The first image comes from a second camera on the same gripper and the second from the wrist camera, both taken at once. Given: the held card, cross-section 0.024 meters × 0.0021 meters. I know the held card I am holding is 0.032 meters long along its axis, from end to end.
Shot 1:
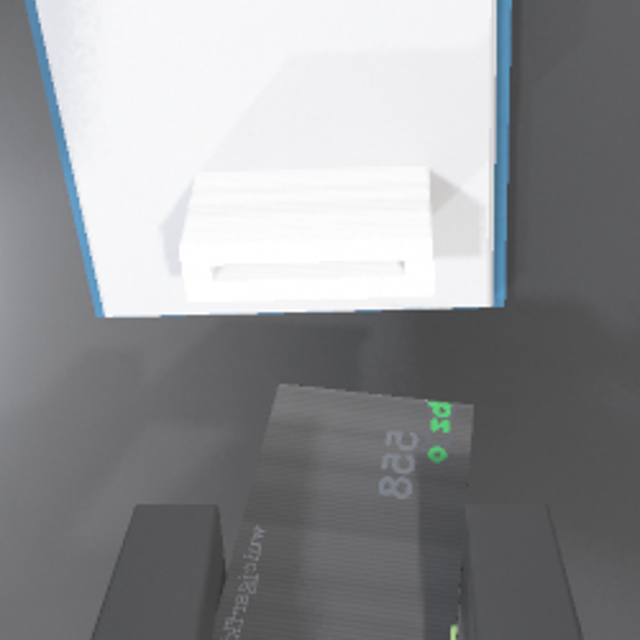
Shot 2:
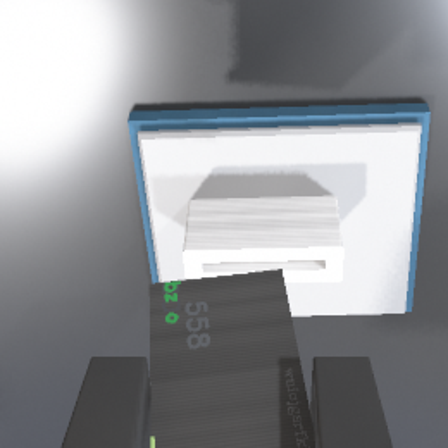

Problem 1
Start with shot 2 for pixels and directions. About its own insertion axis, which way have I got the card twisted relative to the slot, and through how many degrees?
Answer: Clockwise, through 2.1 degrees.
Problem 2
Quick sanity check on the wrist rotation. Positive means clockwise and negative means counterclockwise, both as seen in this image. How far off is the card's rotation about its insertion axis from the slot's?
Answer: 2.1°
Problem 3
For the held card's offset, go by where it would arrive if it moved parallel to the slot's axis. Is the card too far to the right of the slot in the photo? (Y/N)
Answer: N
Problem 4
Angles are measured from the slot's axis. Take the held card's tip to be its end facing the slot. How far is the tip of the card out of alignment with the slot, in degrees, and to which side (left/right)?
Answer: 7.8 degrees, left
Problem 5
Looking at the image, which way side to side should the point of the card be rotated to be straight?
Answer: Right
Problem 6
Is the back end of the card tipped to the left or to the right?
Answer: right
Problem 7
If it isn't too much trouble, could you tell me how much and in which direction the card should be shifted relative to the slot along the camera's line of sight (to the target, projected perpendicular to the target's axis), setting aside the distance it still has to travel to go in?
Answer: 10 mm away from the camera
